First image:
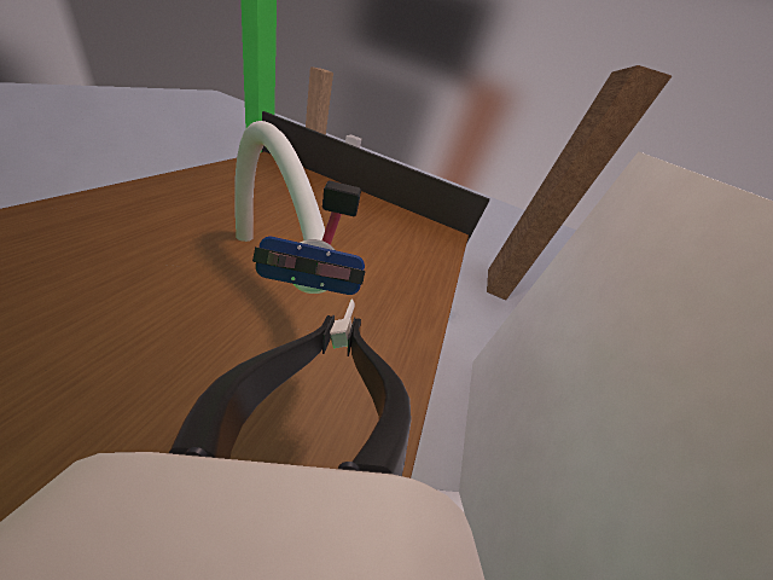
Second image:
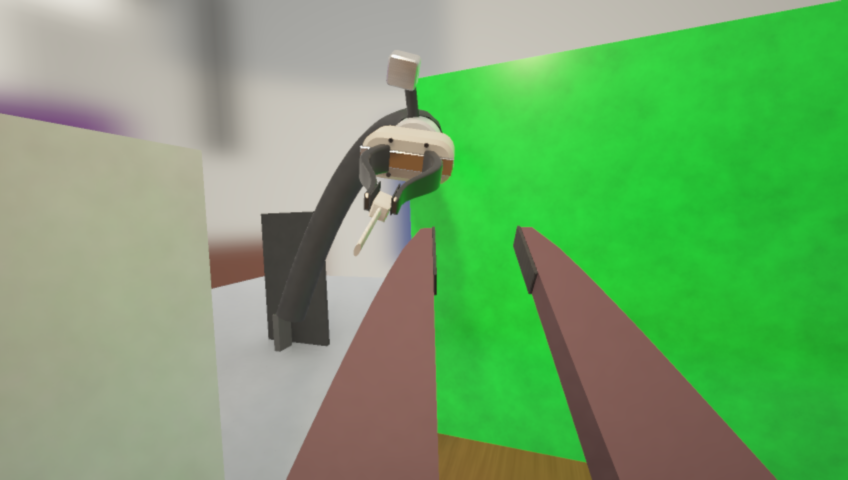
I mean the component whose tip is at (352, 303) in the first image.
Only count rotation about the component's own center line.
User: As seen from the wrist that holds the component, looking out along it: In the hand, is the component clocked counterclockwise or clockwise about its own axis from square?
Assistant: Counterclockwise
